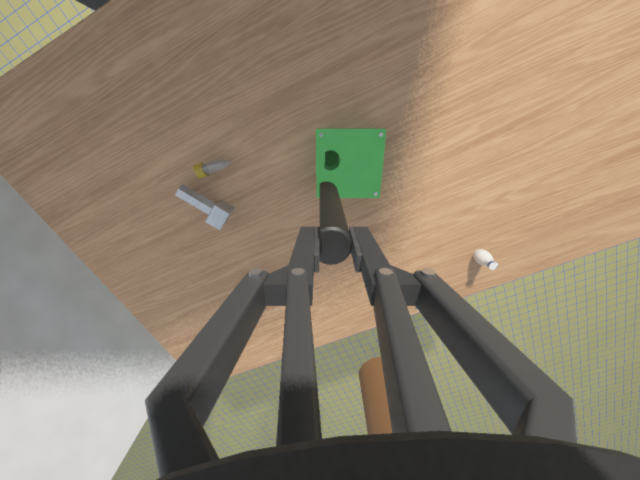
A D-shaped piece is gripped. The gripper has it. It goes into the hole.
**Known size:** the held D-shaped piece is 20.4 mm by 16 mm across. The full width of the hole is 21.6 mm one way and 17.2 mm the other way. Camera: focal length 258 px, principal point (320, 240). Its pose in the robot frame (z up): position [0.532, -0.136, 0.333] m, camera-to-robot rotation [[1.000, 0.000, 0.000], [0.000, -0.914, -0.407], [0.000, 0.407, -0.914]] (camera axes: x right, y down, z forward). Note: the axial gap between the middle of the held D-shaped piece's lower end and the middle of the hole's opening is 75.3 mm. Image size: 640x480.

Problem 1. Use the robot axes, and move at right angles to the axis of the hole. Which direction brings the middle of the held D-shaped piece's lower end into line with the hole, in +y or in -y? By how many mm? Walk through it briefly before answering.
Move right ≈ 6.2 mm, along [1.00, 0.00, 0.00]
Move down in the image ≈ -18.0 mm, along [0.00, -1.00, 0.00]
y: 6.2 × 0.0 + -18.0 × -1.0 = 18.0 mm
Answer: 18.0 mm +y
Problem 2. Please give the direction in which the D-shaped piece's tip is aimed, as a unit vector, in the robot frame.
[0.00, 0.00, -1.00]
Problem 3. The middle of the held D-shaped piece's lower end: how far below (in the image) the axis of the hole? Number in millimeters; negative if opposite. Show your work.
Tip at (326, 192), hole at (330, 160)
Gap along the axis ≈ 75.3 mm
Pushed straight in, it lands at (324, 176)
Its miss has a component of 16.5 px down in the image
Scale that way ≈ 0.92 px/mm
Offset = 16.5 / 0.92 = 17.9 mm
Answer: 17.9
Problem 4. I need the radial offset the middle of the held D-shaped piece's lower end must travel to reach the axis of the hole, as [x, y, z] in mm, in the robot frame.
[6.2, 18.0, 0.0]
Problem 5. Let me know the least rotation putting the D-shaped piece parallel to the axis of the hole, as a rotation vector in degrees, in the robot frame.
[0, 0, 0]
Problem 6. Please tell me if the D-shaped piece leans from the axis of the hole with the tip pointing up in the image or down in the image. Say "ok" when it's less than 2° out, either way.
ok
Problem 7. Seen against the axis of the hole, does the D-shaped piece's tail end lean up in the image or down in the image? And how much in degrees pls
0°
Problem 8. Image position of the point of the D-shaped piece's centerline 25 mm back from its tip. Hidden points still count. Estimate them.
(327, 200)
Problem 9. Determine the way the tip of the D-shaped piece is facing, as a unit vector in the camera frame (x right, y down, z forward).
[0.00, -0.41, 0.91]
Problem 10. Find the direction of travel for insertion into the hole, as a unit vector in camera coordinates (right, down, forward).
[0.00, -0.41, 0.91]
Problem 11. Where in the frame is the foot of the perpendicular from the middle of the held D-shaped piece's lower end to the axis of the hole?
(333, 171)
